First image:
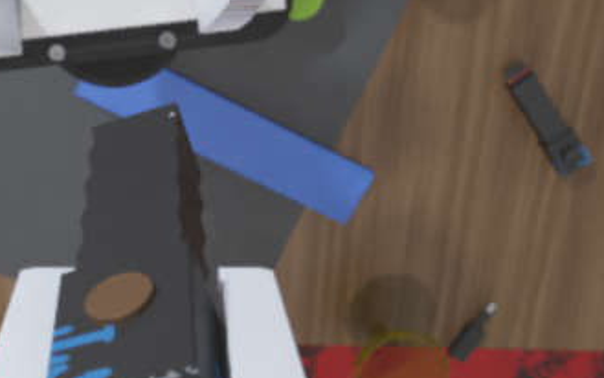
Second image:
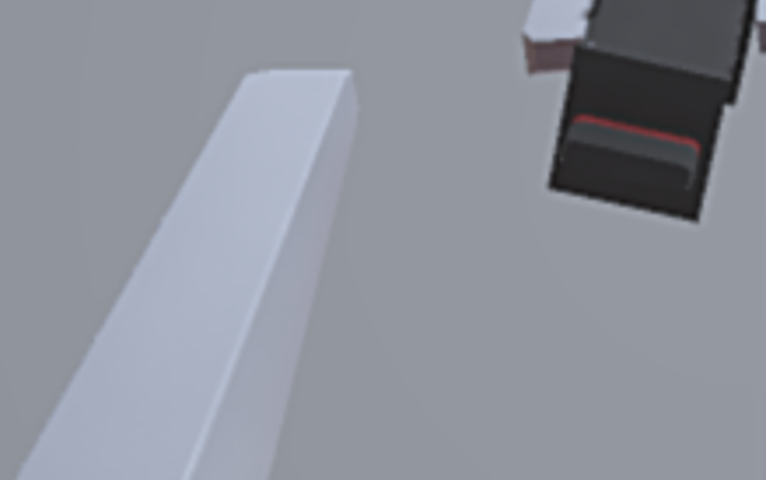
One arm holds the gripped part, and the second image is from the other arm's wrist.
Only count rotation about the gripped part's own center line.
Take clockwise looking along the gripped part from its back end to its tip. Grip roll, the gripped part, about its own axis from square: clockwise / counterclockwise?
counterclockwise

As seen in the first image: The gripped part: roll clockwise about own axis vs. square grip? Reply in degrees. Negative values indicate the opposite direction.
-18

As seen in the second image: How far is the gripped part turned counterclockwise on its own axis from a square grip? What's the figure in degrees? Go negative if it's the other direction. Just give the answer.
-18

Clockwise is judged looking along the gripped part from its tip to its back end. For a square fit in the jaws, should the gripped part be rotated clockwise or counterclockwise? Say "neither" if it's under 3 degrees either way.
counterclockwise

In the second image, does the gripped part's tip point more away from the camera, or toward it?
toward
